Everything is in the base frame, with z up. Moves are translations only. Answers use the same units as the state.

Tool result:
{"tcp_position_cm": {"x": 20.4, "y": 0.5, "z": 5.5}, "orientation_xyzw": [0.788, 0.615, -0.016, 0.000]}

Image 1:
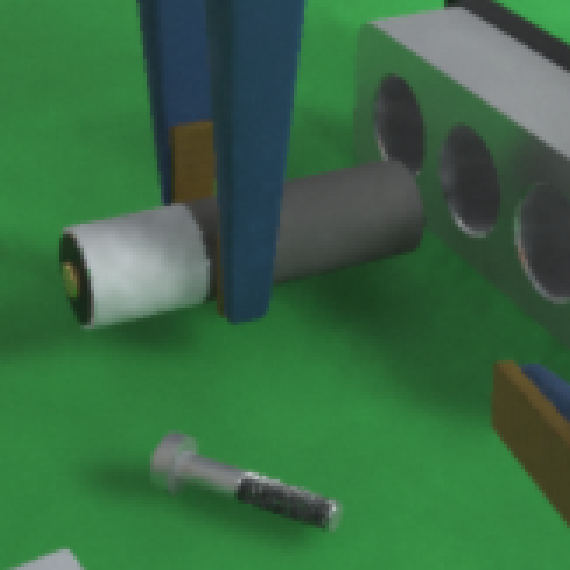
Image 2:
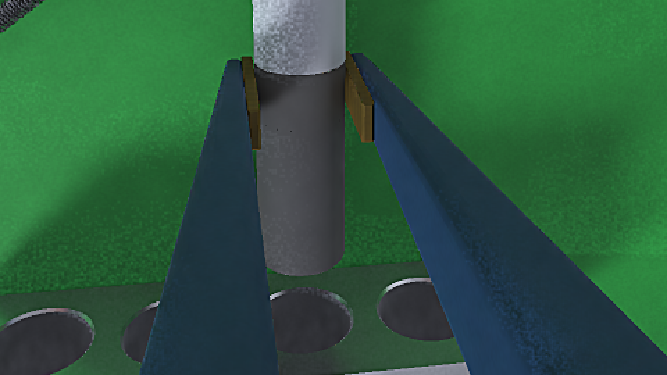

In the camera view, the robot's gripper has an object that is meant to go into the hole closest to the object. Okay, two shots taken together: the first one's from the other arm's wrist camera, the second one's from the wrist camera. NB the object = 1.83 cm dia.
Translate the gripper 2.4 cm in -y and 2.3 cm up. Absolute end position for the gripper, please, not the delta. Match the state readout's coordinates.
{"x": 20.4, "y": -1.9, "z": 7.8}
